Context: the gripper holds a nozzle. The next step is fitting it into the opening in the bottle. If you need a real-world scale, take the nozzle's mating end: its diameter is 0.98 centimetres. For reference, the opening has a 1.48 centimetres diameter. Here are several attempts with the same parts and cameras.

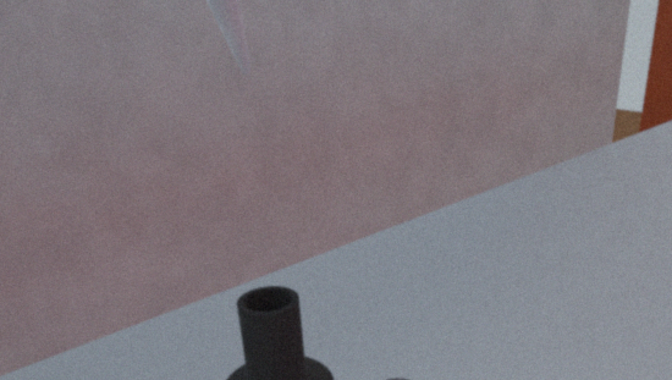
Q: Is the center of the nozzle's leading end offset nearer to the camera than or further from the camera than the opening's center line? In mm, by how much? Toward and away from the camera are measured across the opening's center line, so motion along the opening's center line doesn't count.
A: nearer, 10 mm

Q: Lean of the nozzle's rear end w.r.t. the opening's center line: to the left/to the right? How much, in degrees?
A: left, 12°
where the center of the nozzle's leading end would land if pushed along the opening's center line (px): [275, 314]
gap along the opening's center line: 66 mm

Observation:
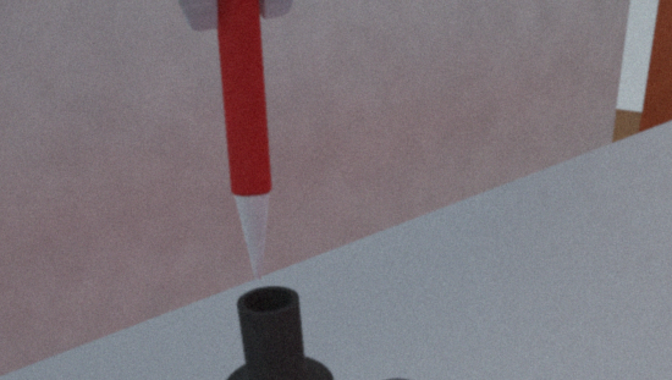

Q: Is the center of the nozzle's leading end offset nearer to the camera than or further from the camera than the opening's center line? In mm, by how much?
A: further, 4 mm

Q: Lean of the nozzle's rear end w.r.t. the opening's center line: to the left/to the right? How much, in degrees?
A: right, 3°
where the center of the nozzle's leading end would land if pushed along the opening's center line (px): [260, 295]
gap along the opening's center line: 6 mm
